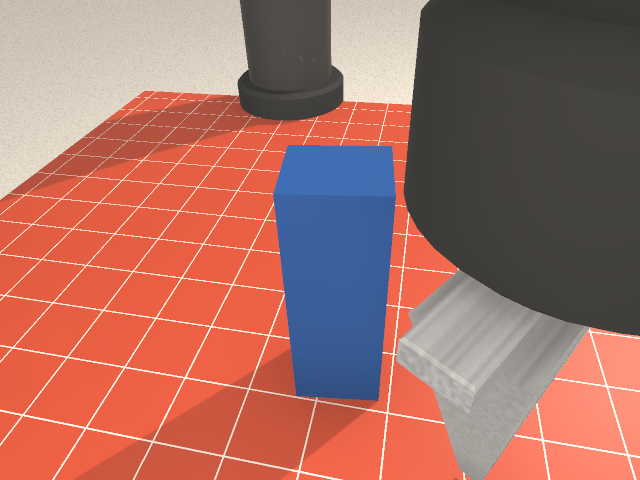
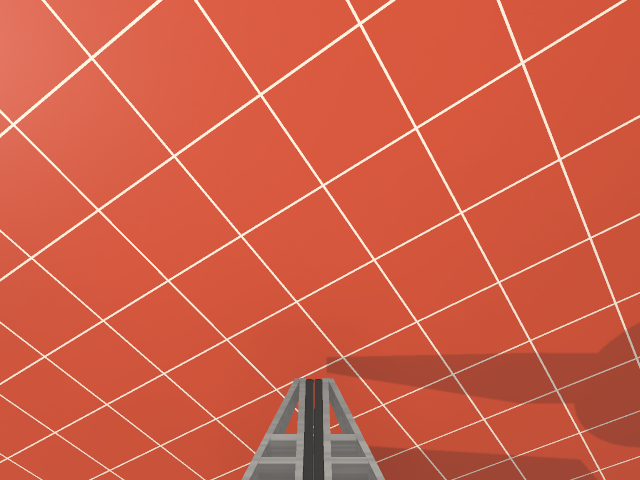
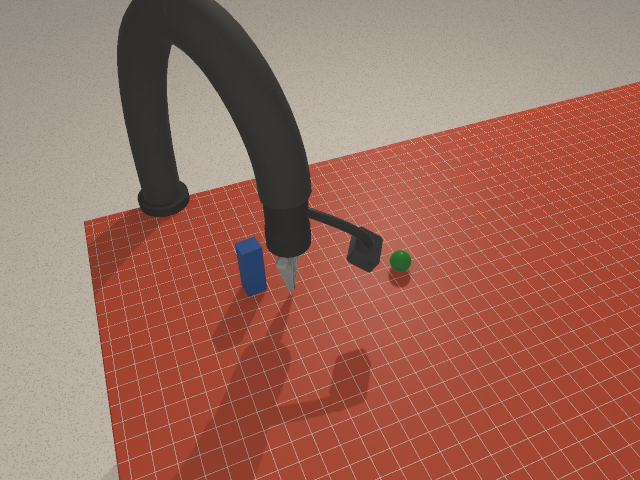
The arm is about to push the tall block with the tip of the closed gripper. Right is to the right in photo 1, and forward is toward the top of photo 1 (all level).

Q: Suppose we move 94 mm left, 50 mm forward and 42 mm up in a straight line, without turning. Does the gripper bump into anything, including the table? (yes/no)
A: yes
